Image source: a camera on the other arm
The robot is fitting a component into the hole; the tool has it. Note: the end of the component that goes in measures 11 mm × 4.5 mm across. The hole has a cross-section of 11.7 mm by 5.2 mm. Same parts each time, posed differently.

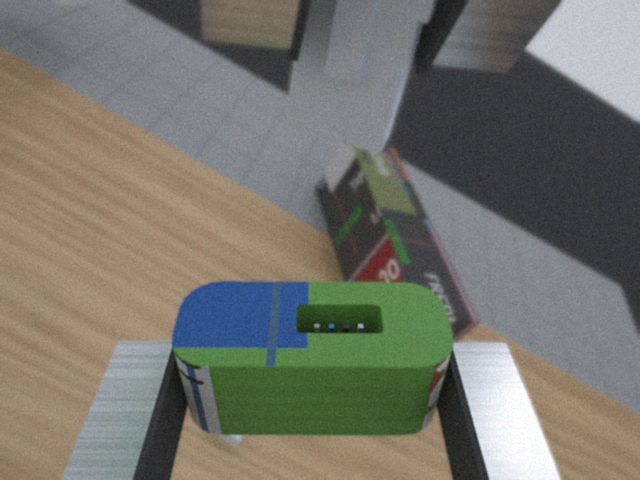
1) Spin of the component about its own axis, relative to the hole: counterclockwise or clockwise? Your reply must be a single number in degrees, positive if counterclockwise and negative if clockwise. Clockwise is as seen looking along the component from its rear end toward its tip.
-20.5
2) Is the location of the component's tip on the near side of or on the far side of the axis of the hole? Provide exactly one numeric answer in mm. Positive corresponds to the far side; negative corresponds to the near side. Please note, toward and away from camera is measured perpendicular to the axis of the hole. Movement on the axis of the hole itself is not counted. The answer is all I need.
5
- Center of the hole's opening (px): [339, 318]

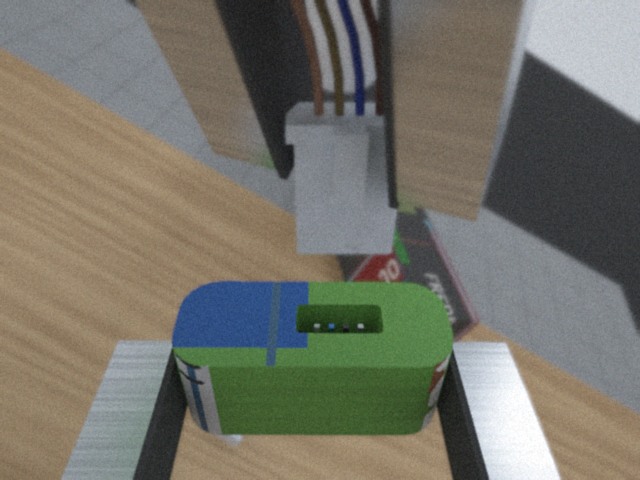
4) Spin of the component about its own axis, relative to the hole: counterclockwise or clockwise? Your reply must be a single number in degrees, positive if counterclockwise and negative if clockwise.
0.0
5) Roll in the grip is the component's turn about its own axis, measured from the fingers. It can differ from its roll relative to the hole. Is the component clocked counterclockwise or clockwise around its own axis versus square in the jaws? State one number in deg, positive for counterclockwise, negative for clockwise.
24.3
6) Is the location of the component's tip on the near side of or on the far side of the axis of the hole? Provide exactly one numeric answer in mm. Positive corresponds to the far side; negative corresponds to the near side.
0
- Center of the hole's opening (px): [339, 318]

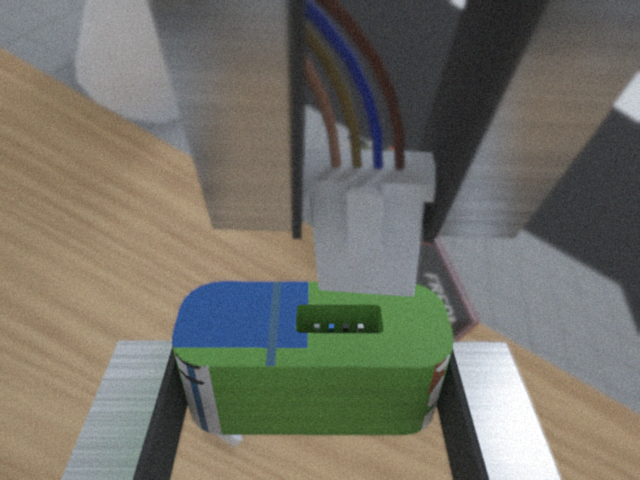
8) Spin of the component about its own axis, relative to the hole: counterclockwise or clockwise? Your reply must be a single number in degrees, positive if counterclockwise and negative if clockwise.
-8.3
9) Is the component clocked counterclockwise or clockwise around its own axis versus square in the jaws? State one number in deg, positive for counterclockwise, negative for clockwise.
-7.8
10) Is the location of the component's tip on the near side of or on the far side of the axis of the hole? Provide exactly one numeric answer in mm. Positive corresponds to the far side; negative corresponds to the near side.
-3
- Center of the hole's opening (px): [339, 318]

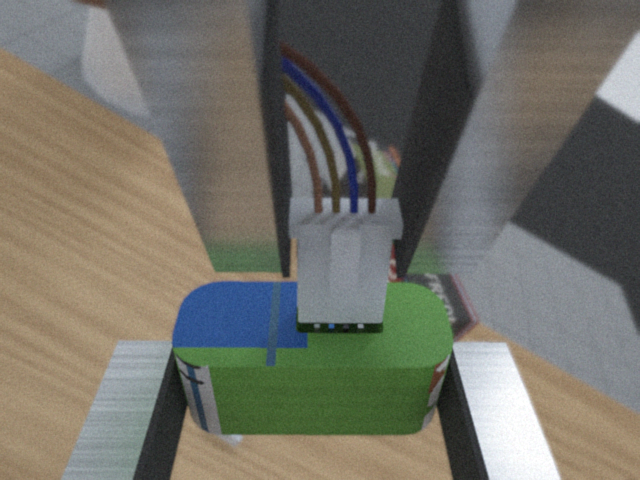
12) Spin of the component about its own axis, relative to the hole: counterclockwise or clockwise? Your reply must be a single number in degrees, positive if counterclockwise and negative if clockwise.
0.0
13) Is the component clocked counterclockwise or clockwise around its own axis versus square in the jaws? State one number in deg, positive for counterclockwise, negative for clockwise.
0.0
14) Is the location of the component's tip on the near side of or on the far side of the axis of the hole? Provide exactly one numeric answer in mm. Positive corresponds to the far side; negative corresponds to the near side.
0
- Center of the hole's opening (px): [339, 318]

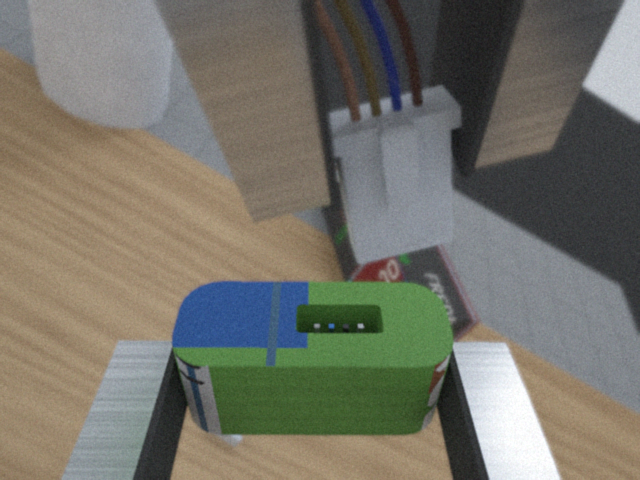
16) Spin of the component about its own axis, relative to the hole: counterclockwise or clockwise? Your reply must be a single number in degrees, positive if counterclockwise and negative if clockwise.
9.5
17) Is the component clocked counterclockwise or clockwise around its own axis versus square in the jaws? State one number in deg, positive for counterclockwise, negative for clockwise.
0.0
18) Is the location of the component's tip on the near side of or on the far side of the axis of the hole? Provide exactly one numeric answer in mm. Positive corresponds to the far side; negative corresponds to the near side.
-1
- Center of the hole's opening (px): [339, 318]

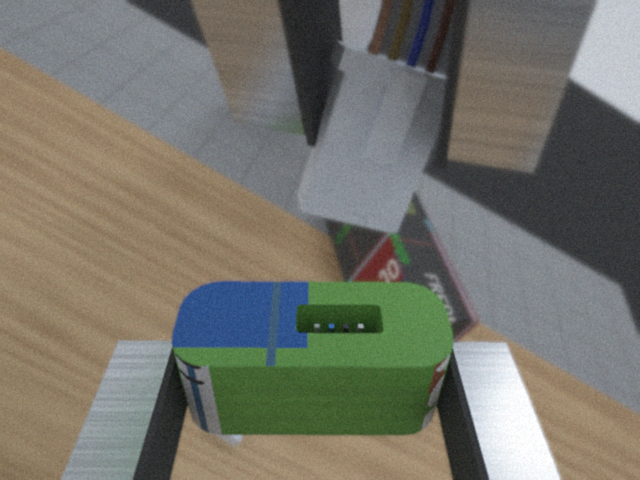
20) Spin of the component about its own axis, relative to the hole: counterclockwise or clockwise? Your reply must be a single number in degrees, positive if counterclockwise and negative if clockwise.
5.1
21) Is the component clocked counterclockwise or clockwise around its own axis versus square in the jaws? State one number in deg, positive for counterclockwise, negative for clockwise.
26.4
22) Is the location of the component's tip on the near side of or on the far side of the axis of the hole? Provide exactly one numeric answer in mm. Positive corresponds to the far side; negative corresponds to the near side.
-2
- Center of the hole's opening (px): [339, 318]

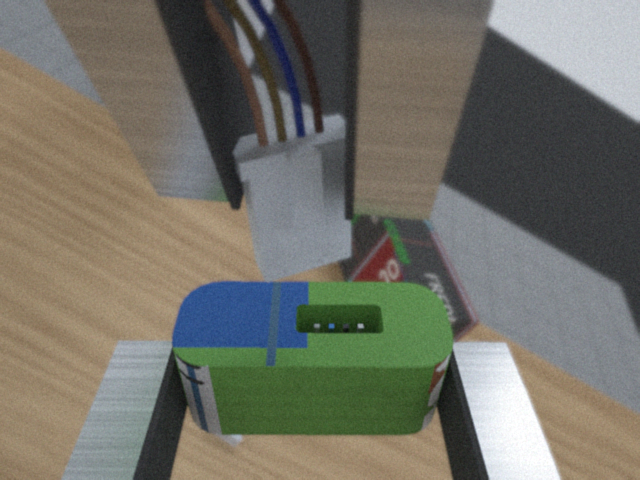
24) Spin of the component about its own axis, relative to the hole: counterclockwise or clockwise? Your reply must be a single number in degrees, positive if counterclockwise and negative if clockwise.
21.7
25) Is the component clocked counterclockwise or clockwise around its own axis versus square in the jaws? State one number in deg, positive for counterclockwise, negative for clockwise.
29.3
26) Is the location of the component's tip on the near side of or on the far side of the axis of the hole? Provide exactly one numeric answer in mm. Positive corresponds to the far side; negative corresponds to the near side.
0
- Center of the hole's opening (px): [339, 318]

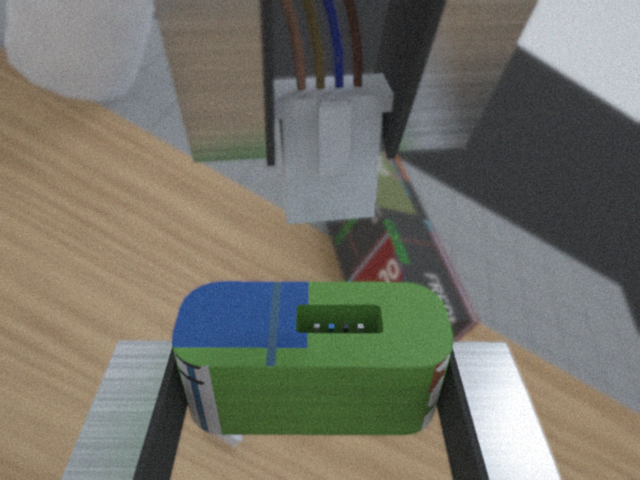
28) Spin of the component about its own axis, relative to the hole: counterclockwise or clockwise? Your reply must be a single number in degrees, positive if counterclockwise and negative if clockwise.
7.4
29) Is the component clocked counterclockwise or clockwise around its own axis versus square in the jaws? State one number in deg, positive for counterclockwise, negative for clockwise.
0.0
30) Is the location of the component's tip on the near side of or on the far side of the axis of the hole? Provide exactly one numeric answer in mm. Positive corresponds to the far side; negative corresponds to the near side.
6
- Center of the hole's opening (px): [339, 318]
